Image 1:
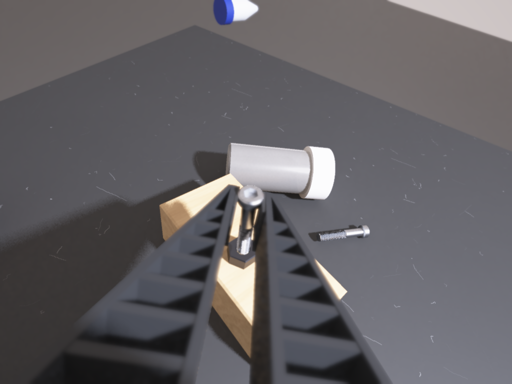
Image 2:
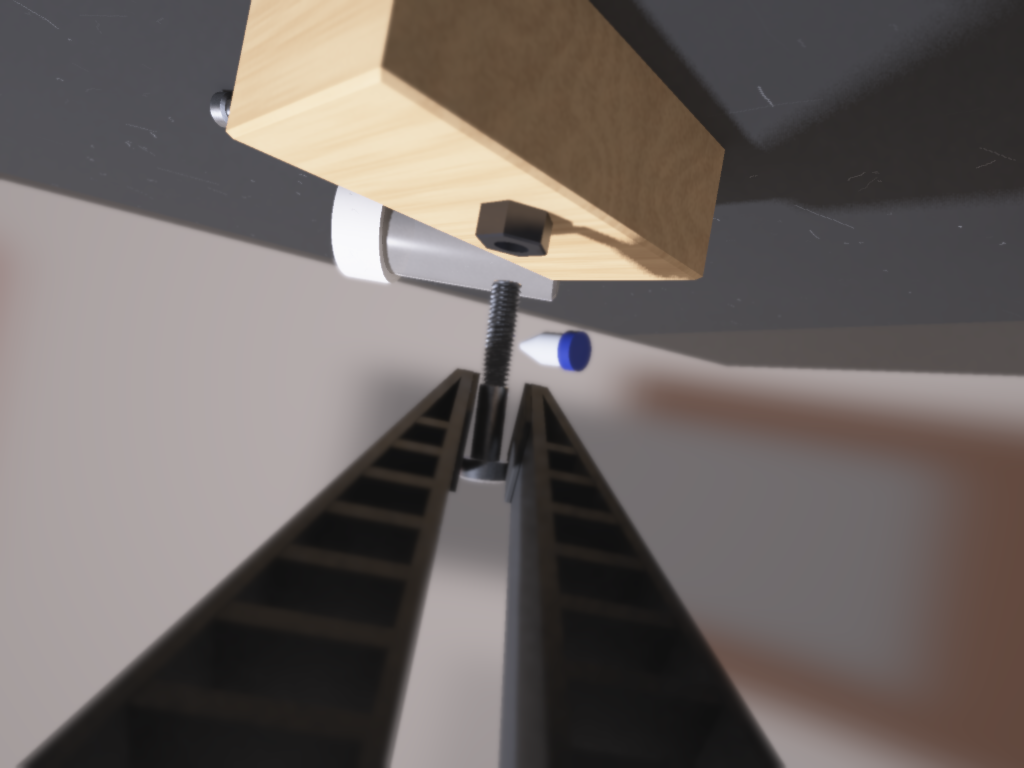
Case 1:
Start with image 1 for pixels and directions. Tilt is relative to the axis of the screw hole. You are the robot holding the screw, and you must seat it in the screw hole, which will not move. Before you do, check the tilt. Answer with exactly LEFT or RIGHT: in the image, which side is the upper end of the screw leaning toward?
LEFT

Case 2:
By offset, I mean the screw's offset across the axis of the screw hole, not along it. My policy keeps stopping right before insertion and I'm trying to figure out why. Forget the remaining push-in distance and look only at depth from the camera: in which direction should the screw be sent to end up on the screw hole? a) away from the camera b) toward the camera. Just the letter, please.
a

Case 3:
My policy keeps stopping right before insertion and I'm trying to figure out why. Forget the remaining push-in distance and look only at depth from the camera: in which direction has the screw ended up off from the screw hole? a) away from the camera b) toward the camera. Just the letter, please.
b
